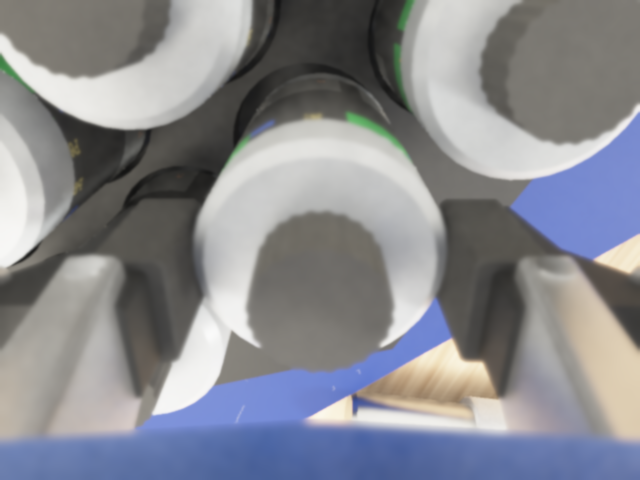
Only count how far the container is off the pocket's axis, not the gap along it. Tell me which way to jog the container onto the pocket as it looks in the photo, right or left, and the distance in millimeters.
Left, 3.1 millimeters
